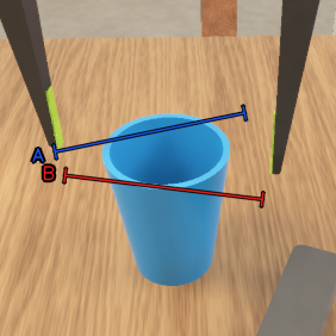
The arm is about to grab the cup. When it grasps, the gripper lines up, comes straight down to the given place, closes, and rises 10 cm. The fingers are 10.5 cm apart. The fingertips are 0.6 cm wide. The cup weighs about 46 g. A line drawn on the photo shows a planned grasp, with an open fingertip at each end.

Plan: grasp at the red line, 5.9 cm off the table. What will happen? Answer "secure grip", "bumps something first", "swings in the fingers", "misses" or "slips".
secure grip
